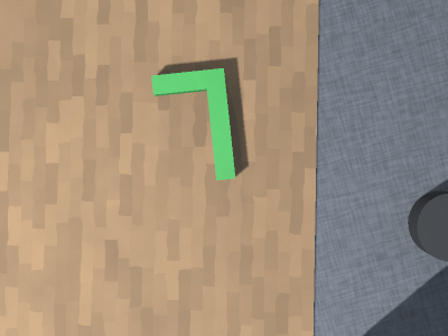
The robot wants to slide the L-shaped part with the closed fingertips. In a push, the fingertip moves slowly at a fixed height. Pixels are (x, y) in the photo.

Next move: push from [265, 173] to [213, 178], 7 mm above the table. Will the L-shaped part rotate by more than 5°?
Yes
